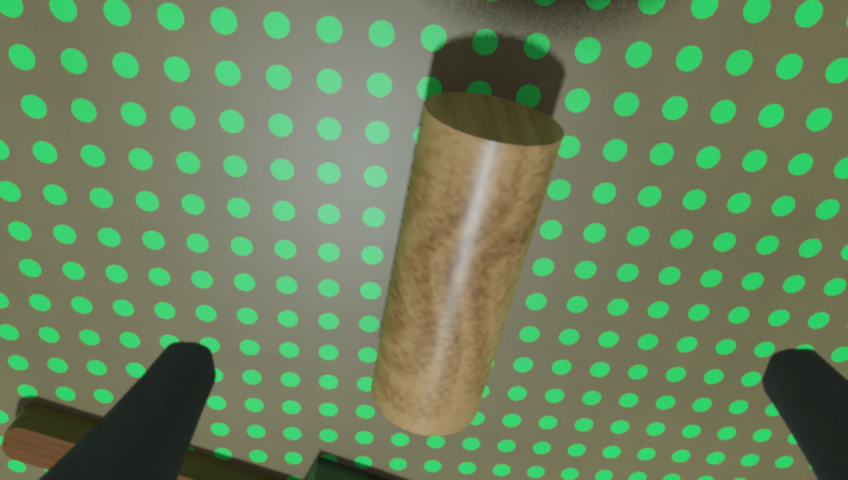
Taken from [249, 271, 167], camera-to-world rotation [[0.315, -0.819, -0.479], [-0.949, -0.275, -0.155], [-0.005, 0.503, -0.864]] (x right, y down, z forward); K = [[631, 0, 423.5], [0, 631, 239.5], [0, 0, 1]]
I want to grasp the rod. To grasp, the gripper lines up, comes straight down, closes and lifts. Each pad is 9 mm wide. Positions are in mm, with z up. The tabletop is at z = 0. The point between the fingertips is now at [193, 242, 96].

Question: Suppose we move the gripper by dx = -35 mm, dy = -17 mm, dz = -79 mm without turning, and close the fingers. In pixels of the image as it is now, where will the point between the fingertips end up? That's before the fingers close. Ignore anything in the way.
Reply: [477, 281]

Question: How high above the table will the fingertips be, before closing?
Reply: 17 mm

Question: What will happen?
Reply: It's held firmly, and lifts cleanly.
